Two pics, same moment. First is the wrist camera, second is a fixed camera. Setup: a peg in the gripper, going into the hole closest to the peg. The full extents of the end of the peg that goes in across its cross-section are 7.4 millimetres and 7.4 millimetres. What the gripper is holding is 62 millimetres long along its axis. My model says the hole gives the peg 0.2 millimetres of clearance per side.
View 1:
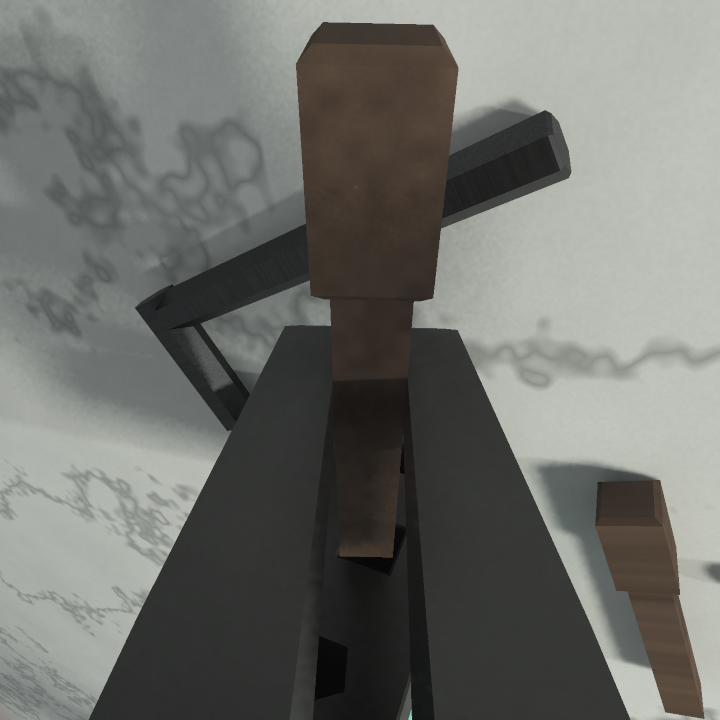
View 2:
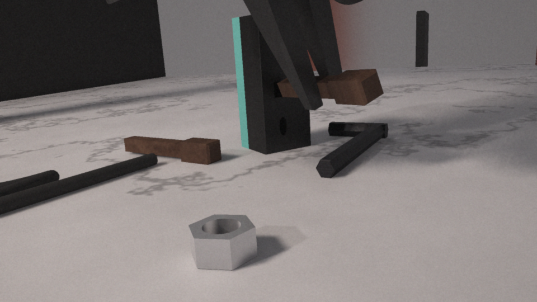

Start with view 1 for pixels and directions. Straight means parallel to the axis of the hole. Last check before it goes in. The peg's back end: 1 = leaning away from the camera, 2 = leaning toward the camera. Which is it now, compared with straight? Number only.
2

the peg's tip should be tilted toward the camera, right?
yes

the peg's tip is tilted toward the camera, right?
no

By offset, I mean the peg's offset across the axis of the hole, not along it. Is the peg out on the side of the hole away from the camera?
No

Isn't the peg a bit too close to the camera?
Yes

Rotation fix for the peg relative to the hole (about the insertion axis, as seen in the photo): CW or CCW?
CW

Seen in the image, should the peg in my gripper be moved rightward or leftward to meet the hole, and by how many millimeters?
Rightward, 0.9 mm

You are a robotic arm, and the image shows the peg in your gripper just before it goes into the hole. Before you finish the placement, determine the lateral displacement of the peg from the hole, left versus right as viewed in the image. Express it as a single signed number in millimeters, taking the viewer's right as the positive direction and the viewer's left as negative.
-0.9 mm
